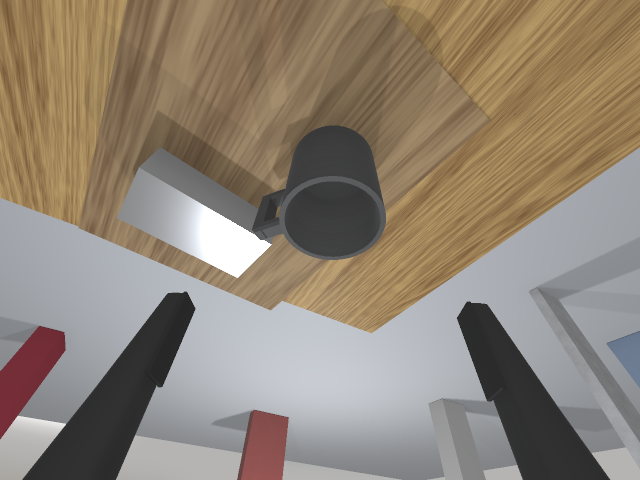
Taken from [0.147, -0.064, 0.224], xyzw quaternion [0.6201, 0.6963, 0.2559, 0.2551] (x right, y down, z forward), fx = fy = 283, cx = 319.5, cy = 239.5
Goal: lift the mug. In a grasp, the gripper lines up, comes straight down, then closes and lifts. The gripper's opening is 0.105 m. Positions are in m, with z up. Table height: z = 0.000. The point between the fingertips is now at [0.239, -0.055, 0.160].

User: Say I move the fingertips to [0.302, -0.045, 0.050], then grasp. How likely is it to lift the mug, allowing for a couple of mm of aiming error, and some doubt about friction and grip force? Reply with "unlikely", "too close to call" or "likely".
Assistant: unlikely

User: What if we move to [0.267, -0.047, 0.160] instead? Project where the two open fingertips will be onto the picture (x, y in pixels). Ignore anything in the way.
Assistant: [222, 337] and [451, 346]

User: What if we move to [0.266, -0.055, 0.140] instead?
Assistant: [217, 297] and [424, 305]
